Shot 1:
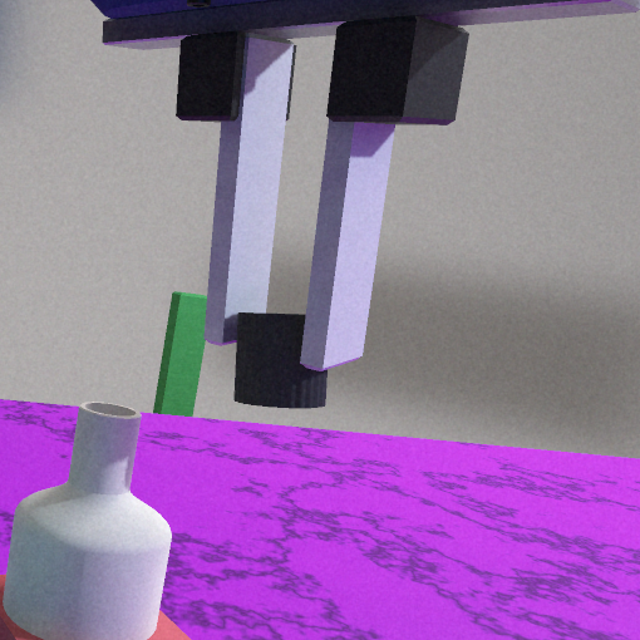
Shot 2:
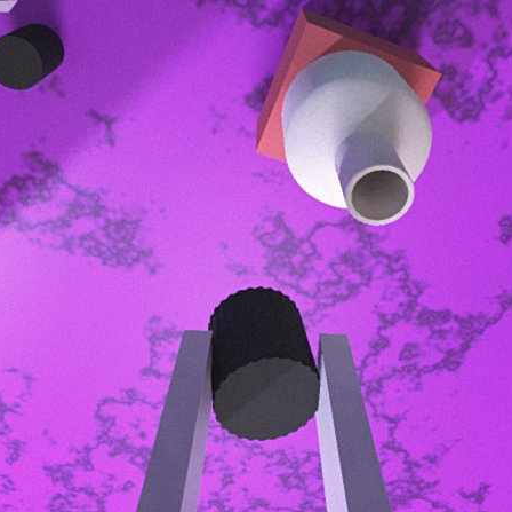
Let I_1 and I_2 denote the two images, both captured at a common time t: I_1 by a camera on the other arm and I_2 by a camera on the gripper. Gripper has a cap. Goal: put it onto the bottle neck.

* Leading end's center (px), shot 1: (279, 402)
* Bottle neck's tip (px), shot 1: (110, 409)
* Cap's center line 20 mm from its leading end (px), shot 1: (283, 318)
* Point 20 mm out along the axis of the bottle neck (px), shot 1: (123, 326)
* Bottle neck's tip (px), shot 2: (379, 195)
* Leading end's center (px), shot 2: (254, 325)
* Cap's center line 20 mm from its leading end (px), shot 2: (267, 396)
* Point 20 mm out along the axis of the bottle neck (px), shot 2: (402, 248)
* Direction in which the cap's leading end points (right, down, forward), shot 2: [-0.14, -0.39, 0.91]
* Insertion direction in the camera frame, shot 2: [0.00, -0.41, 0.91]
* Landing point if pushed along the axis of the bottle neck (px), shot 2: (255, 304)
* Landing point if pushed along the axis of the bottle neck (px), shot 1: (273, 430)
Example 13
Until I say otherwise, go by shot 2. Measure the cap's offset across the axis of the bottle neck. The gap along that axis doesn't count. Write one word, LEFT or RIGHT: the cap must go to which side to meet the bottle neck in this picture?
RIGHT
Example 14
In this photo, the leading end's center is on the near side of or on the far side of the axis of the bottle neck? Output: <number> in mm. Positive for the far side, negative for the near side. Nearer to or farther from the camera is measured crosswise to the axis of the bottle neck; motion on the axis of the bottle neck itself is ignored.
24.3
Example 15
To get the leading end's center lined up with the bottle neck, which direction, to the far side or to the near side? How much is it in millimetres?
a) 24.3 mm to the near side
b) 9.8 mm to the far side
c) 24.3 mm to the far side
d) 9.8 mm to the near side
a
